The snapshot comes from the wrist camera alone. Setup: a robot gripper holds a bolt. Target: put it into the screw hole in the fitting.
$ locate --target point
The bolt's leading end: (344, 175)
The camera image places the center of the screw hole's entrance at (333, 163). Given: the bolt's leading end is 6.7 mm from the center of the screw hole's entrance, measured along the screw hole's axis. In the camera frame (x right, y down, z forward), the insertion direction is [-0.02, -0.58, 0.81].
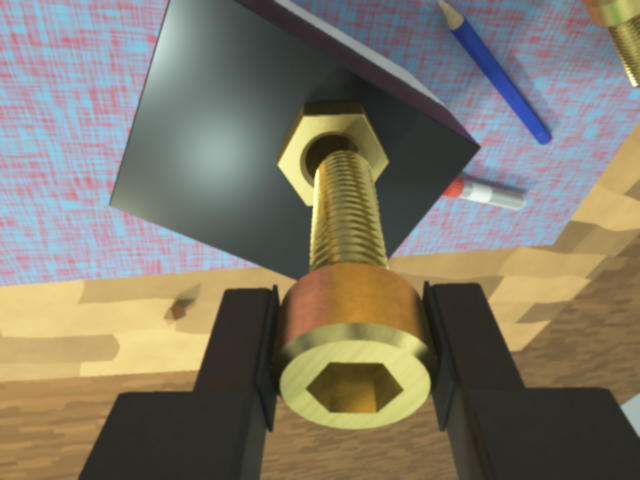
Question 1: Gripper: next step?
Swing the bolt's rear end 3° right, pivoting on its tip. Move the bolt 3.3 mm left and 2.1 mm closer to the camera. Then slide it straight in.

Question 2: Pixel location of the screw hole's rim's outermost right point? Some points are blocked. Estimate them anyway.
(361, 159)

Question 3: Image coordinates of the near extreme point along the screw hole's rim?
(329, 136)

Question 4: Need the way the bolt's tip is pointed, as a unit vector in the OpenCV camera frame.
[0.03, -0.59, 0.81]

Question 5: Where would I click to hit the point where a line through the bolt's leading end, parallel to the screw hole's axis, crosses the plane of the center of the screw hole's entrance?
(342, 167)
